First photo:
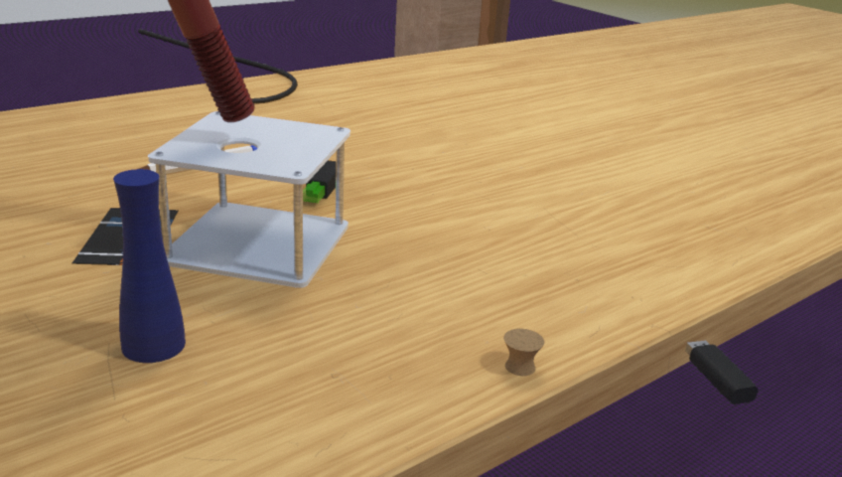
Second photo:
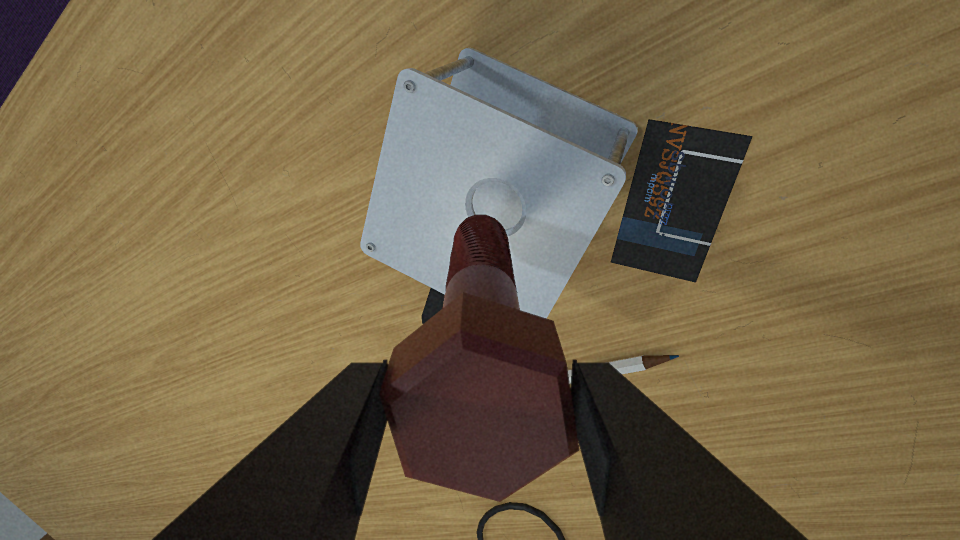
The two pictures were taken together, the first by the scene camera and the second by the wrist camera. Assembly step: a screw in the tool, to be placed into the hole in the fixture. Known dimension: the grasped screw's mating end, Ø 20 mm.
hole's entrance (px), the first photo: (239, 145)
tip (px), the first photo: (238, 113)
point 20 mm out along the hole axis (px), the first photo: (237, 110)
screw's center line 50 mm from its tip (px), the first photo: (202, 32)
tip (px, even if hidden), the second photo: (480, 239)
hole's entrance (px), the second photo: (495, 208)
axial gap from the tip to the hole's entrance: 16.5 mm
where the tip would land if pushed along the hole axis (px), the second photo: (494, 221)
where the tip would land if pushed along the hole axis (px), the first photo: (240, 141)
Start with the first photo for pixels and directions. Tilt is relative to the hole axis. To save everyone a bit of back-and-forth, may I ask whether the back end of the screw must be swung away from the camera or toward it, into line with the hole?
Away
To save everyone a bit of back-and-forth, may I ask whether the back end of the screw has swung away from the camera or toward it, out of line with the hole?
Toward
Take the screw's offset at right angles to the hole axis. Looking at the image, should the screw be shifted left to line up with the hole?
Yes
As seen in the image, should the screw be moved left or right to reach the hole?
Left
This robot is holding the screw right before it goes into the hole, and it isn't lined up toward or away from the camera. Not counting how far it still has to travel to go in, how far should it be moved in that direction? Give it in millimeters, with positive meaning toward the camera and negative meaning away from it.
+5.4 mm
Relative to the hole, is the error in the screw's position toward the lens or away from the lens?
Away from the lens
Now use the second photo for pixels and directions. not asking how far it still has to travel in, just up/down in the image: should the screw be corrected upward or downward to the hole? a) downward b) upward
b
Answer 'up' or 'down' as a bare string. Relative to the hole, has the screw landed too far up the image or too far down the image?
down
